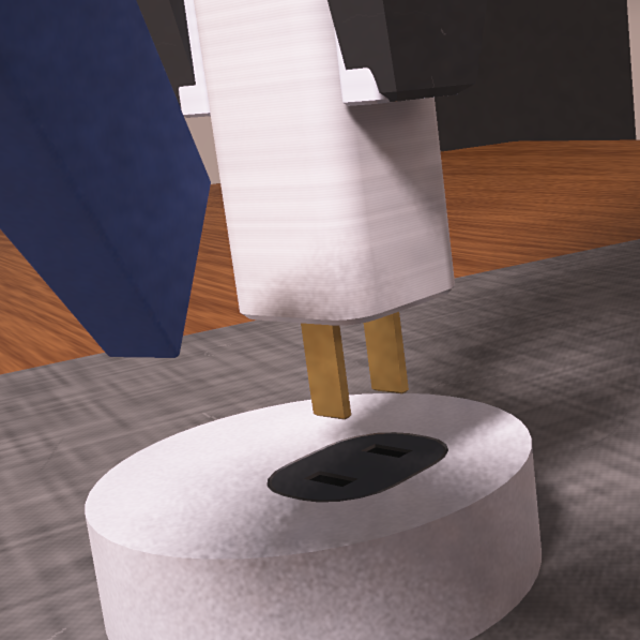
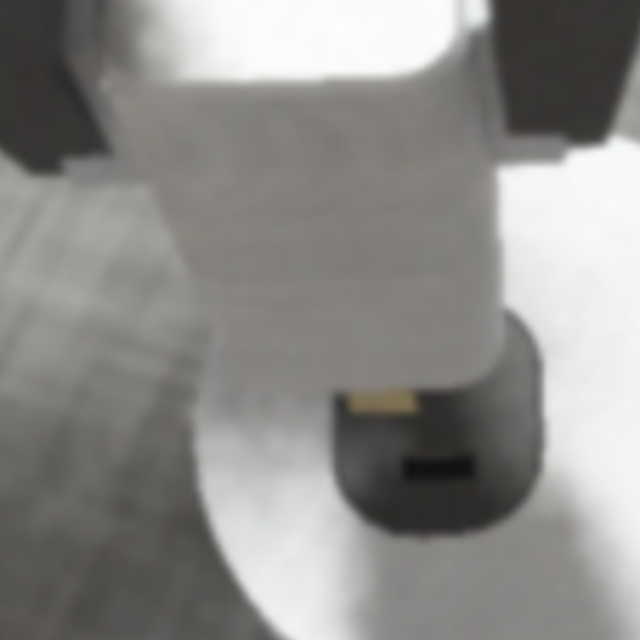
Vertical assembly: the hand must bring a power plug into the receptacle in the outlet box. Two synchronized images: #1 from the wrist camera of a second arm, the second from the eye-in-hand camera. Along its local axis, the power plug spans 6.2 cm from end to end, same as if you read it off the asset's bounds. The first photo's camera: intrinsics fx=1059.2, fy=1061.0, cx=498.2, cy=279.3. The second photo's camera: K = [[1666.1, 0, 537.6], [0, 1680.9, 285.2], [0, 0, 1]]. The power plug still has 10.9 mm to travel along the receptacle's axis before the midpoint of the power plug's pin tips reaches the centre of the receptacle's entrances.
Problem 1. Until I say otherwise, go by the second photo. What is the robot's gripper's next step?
Move the power plug 4 mm to the right and 3 mm nearer to the camera. Then push it straight in.
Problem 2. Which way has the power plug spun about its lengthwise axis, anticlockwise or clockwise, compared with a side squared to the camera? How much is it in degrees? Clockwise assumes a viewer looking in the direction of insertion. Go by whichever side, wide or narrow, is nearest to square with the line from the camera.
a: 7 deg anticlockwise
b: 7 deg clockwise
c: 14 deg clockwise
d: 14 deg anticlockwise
c
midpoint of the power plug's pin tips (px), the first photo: x=362, y=403
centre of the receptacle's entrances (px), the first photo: x=359, y=464
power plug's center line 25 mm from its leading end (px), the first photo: x=341, y=239
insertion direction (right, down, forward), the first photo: [0.09, 0.98, 0.19]
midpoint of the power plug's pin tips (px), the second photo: x=386, y=349
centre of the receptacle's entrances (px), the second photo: x=437, y=411
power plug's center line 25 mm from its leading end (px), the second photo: x=354, y=222
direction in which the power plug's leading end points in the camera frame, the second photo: [0.03, 0.48, 0.88]
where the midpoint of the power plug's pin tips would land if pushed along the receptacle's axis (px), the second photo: x=399, y=395
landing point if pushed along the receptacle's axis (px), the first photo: x=370, y=472
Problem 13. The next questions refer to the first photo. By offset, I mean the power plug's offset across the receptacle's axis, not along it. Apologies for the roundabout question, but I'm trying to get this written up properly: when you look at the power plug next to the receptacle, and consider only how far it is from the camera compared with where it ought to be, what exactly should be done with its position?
Move it farther from the camera
